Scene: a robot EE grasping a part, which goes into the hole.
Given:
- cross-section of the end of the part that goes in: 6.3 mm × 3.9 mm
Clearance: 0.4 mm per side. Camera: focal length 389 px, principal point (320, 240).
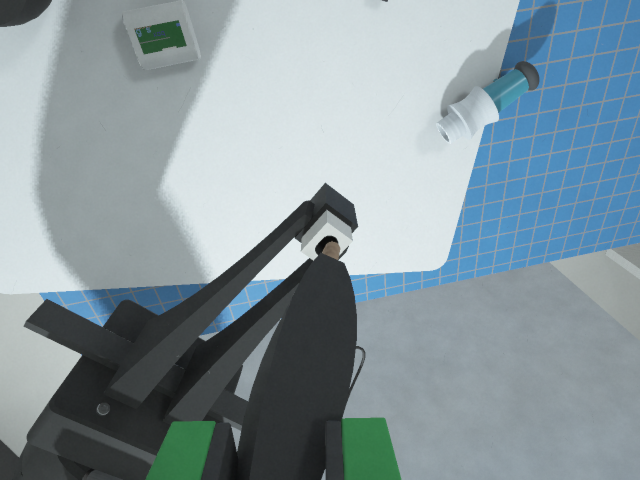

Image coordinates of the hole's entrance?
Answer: (326, 246)

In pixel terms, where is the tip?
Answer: (331, 250)

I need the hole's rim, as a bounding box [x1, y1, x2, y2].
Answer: [314, 235, 338, 256]

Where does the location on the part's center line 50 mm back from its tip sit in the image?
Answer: (284, 443)

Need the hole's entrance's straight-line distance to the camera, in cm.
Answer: 10.5 cm

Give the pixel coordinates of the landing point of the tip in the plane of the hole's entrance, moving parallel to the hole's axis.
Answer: (330, 241)

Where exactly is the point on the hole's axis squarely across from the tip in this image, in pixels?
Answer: (326, 256)

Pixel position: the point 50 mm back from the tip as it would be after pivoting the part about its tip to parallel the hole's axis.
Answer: (339, 427)

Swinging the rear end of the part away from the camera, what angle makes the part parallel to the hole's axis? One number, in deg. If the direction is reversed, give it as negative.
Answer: -6

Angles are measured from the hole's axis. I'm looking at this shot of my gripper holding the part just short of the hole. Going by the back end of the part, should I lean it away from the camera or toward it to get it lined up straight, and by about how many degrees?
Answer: Toward the camera, 6°

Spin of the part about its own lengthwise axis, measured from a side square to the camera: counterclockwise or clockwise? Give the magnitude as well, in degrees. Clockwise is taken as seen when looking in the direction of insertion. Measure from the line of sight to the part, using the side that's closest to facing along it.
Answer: Clockwise, 12°

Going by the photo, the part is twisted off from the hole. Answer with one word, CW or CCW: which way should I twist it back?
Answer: CW

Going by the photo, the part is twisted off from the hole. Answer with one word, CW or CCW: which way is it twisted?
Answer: CCW

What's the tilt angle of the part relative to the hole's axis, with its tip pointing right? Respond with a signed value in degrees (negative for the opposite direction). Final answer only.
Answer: 10

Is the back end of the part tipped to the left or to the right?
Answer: left

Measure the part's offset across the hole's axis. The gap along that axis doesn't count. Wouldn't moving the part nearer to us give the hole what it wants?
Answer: No

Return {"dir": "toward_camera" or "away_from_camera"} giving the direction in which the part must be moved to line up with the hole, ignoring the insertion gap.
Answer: {"dir": "away_from_camera"}
